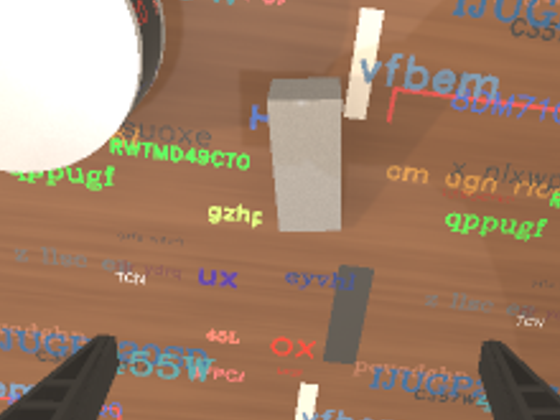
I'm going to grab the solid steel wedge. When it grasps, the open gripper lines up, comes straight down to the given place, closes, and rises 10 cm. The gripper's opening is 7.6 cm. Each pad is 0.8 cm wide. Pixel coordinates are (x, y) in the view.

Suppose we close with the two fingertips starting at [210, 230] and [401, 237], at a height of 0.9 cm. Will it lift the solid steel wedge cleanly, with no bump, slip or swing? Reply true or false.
false
